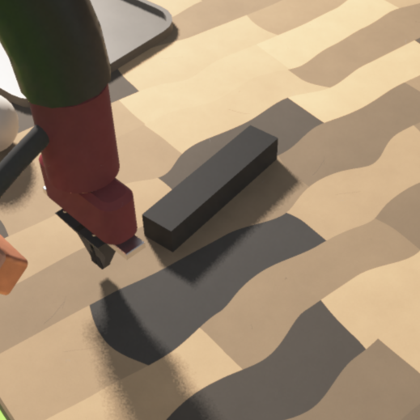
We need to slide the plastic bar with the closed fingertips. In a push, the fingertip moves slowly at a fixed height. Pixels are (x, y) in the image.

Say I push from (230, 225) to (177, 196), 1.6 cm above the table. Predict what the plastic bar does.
It slides, and turns clockwise by about 30° (seen from above).
